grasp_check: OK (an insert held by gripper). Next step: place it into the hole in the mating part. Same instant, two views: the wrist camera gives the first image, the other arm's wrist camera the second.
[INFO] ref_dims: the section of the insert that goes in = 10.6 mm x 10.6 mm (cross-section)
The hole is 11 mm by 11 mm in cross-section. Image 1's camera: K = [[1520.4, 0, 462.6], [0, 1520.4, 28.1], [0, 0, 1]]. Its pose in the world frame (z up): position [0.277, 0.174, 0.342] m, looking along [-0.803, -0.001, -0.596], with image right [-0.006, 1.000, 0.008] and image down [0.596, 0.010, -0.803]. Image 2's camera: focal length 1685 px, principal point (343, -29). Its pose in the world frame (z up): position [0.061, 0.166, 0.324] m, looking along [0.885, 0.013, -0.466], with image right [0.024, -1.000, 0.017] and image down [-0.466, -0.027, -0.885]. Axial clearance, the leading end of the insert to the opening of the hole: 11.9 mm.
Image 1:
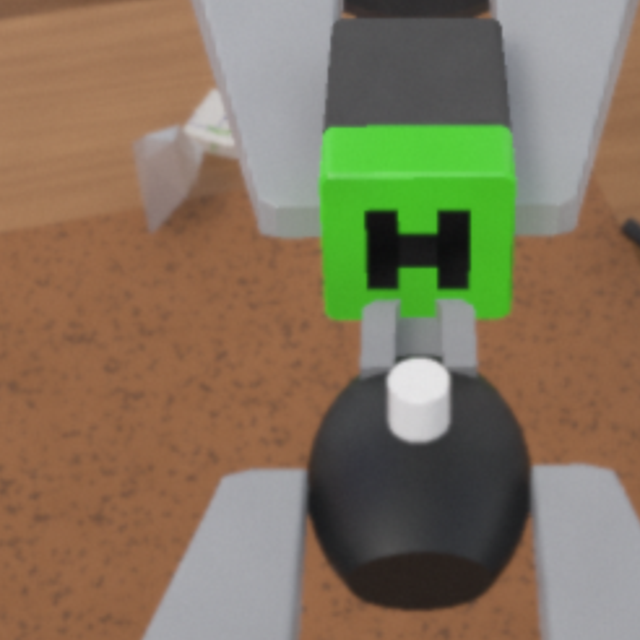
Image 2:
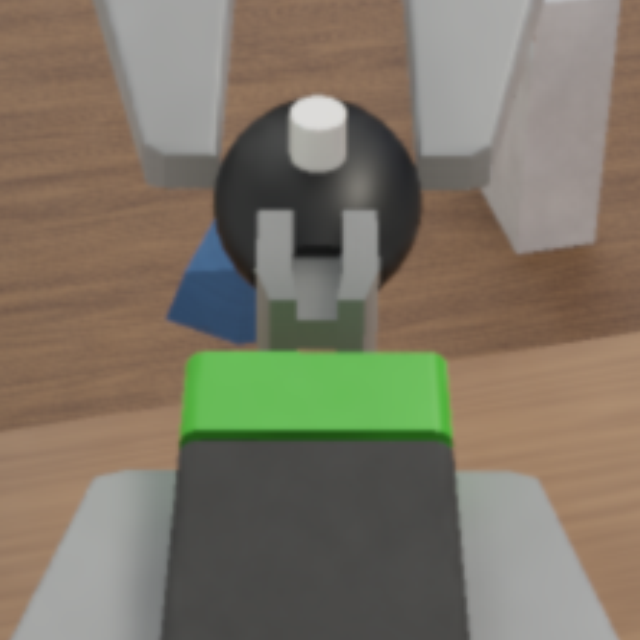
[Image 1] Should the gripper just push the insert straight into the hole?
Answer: Yes. It's lined up and straight, so guide it straight in.
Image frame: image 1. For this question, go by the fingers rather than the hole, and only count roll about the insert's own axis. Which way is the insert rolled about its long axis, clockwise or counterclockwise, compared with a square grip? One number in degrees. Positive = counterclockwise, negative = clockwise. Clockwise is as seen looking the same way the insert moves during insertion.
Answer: 0
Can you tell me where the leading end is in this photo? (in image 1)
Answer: (418, 330)
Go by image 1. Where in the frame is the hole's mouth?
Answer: (418, 250)
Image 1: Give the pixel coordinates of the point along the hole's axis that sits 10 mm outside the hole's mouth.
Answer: (418, 316)
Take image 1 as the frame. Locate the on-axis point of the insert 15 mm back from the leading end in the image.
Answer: (419, 447)
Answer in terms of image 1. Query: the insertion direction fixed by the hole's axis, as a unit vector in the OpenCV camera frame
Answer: [-0.03, -0.54, 0.84]
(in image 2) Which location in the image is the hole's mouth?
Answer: (316, 440)
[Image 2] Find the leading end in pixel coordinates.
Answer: (316, 334)
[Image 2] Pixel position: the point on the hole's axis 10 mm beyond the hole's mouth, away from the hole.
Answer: (316, 350)
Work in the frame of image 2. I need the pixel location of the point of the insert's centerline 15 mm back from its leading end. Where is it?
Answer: (317, 220)
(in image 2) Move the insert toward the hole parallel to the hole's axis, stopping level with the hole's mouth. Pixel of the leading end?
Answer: (316, 440)
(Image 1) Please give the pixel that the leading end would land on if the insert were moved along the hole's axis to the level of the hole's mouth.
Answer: (418, 250)
